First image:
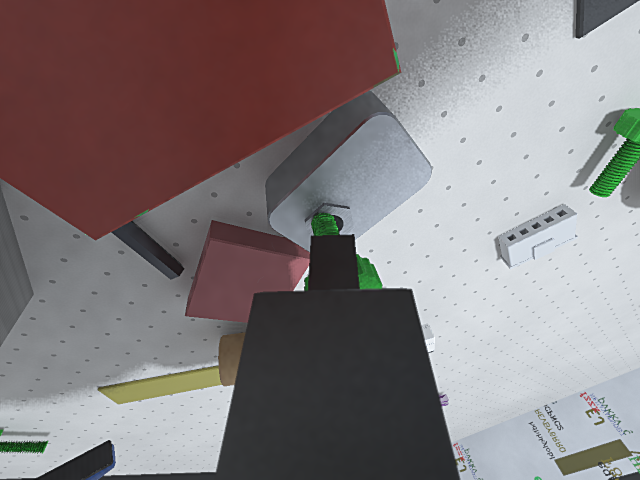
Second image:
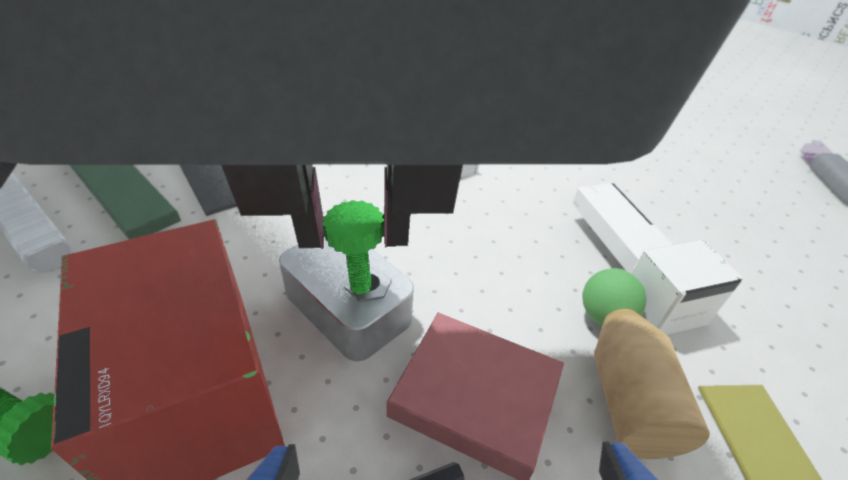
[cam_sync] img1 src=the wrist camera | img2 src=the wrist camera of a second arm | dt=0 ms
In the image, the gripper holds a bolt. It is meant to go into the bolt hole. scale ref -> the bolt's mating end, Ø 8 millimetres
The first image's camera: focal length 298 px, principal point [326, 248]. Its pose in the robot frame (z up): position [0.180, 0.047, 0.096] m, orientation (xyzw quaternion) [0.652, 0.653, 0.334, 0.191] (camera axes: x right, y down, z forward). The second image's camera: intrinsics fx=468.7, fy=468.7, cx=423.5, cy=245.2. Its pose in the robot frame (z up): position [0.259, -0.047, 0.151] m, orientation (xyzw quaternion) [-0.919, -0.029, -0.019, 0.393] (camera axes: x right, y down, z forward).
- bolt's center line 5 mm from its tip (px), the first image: [325, 231]
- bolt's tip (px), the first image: [323, 222]
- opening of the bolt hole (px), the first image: [330, 225]
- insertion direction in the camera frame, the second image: [-0.06, 0.72, 0.69]
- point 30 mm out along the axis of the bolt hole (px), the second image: [365, 220]
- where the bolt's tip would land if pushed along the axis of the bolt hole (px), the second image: [360, 287]
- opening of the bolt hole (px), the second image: [368, 282]
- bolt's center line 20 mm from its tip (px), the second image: [356, 246]

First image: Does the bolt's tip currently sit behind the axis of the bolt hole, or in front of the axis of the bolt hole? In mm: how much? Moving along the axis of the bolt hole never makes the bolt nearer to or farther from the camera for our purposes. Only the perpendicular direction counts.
in front, 3 mm

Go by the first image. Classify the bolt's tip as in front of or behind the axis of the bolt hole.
in front
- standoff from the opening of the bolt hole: 1 mm
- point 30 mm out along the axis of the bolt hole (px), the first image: [352, 298]
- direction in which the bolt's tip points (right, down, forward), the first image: [-0.19, -0.66, 0.73]
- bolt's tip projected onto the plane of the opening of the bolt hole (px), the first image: [322, 220]
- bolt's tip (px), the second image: [360, 286]
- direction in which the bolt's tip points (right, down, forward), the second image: [-0.02, 0.72, 0.69]

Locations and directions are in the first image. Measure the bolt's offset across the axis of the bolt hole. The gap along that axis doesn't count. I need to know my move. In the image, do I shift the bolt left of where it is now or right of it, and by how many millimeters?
Right of it, 2 mm

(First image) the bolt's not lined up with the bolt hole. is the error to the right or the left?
to the left
